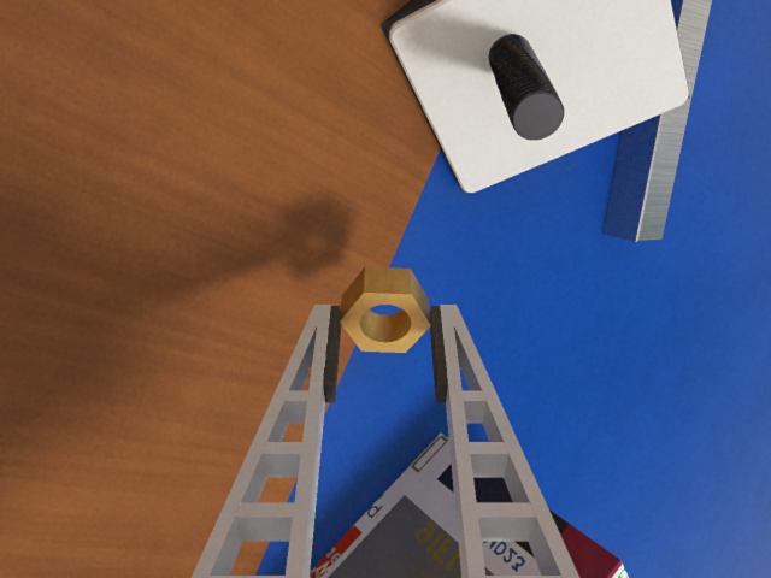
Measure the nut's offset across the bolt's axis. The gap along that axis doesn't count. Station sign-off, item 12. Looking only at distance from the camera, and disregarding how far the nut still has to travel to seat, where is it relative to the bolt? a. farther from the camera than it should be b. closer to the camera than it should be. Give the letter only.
a

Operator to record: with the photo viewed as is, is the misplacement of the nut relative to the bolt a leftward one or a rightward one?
Leftward

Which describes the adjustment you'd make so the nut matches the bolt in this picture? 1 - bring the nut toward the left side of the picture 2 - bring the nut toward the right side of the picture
2

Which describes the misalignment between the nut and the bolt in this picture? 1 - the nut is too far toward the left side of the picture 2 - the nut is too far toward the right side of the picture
1
